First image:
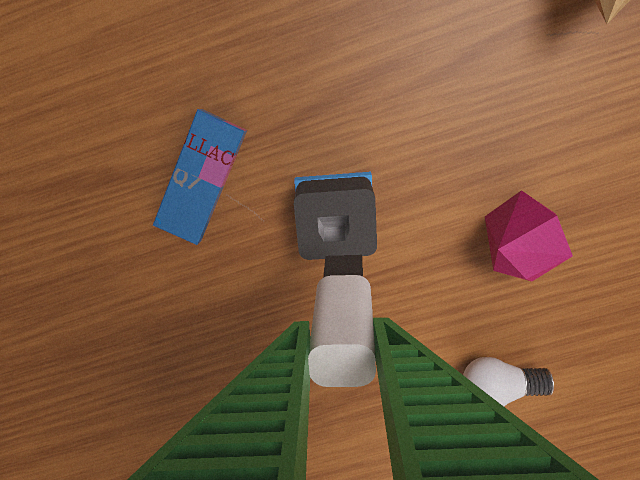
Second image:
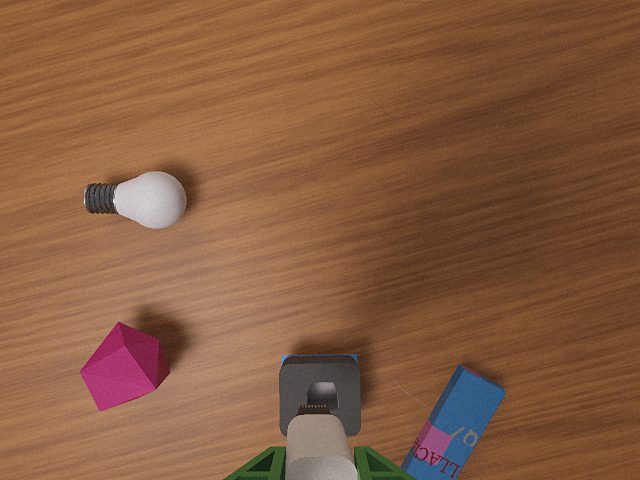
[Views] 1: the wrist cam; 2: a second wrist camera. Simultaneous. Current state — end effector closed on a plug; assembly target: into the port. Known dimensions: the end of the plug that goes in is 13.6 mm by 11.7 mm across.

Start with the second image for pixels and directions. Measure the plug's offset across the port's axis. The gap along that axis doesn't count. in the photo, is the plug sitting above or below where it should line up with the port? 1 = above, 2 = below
1
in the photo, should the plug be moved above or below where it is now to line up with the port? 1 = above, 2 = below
2
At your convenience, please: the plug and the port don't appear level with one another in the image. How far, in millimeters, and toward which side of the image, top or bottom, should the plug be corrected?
Toward the bottom, 1.1 mm
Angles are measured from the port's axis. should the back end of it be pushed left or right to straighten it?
left
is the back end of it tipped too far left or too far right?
right
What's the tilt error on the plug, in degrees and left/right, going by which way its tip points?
3° left
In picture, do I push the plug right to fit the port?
Yes
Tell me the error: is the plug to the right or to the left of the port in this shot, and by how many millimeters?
To the left, 3.3 millimeters
